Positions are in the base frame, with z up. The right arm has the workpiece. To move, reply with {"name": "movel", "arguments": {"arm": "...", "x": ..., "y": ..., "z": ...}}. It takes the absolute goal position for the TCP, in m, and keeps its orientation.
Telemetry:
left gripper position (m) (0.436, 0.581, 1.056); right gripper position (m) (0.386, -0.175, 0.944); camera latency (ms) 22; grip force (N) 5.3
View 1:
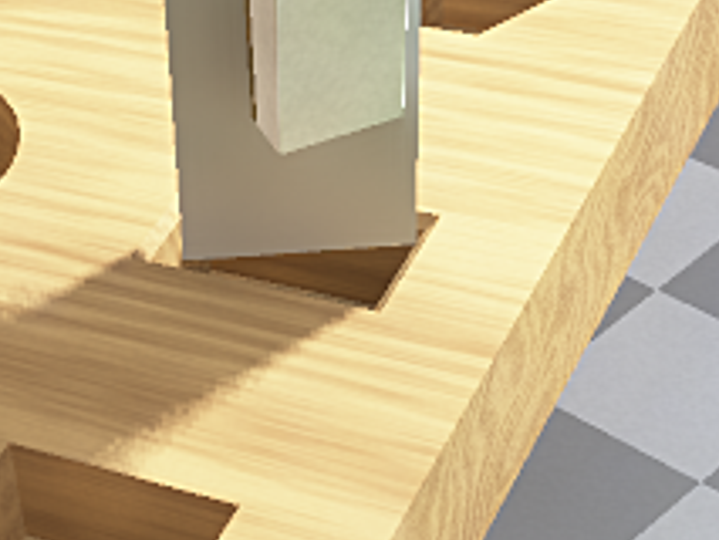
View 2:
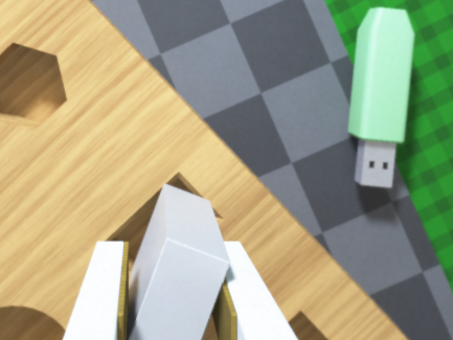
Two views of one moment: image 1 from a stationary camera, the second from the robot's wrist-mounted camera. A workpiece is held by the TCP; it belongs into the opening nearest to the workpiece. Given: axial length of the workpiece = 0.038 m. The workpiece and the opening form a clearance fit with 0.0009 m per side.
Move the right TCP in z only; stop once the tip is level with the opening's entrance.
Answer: {"name": "movel", "arguments": {"arm": "right", "x": 0.386, "y": -0.175, "z": 0.941}}
